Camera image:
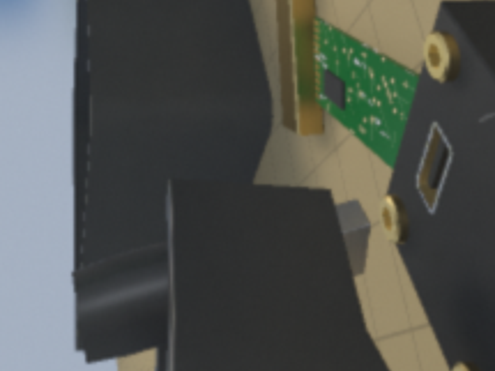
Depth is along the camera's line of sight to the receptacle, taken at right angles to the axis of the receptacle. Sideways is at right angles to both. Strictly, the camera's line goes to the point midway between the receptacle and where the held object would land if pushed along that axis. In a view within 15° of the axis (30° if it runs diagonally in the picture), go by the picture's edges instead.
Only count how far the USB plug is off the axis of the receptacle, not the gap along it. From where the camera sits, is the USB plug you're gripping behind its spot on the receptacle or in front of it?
Behind

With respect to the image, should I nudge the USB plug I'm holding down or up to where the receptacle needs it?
up

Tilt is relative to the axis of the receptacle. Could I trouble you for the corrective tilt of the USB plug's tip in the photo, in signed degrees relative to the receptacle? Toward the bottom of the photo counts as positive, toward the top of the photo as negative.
+10°

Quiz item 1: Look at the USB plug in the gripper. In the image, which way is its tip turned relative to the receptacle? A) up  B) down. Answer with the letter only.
A
